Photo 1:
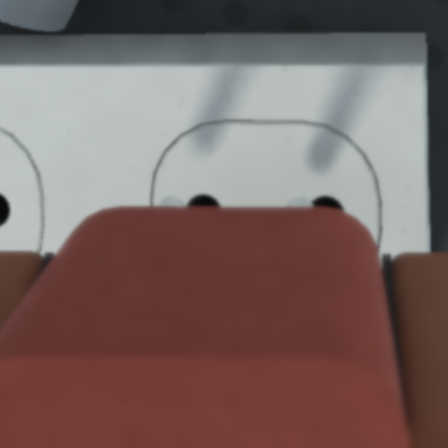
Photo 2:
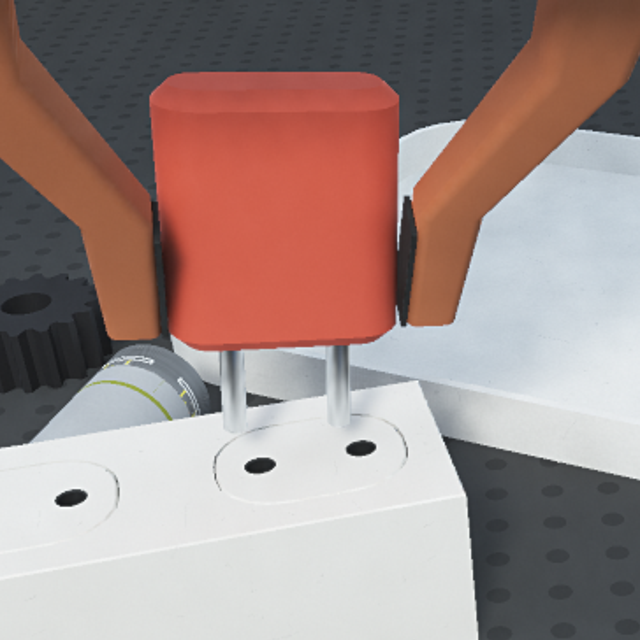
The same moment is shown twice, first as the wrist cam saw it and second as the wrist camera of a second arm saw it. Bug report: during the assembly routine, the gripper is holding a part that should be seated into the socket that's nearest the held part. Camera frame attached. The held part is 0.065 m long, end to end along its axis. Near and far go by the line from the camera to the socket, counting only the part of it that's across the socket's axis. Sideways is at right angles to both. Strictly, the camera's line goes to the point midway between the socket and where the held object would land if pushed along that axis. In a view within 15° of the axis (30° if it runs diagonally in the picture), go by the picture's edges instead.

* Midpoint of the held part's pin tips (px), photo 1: (235, 210)
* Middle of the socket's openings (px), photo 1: (264, 213)
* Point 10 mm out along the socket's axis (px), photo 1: (253, 235)
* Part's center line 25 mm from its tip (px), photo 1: (218, 275)
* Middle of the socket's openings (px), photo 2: (310, 456)
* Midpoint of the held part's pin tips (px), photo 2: (287, 426)
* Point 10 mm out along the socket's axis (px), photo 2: (303, 410)
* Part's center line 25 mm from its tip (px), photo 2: (283, 303)
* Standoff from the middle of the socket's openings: 0.0060 m
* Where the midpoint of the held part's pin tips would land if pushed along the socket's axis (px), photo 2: (292, 453)
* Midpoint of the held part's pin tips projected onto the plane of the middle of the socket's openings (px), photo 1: (243, 197)
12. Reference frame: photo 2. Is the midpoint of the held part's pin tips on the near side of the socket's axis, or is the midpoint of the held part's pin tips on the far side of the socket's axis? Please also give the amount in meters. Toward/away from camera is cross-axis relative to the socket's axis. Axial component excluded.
0.0022 m to the far side
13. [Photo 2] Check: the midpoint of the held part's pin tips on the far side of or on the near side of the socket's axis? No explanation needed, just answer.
Far side
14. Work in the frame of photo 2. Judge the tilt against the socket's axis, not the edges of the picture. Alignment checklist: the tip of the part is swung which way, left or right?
left
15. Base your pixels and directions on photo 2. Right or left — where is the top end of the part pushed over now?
It is pushed over to the right.
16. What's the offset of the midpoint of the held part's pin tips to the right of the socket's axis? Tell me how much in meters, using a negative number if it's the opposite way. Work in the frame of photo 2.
-0.0033
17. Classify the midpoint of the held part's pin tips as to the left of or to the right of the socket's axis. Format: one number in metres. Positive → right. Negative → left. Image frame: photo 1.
-0.0040
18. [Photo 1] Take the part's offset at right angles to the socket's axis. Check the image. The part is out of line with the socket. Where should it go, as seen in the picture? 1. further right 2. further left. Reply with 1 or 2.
1
